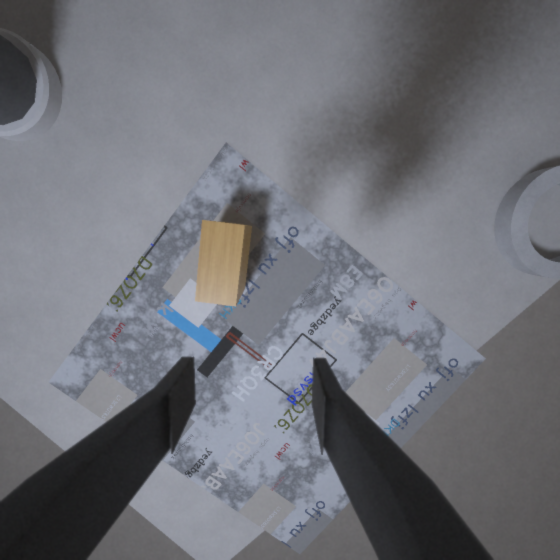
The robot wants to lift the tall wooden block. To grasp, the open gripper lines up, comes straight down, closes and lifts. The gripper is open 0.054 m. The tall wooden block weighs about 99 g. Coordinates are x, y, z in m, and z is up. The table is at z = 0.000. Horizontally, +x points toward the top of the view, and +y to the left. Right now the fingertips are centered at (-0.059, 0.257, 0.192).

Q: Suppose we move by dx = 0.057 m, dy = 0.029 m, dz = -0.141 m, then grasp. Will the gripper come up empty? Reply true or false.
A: false

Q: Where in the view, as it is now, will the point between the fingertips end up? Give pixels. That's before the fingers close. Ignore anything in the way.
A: (231, 242)
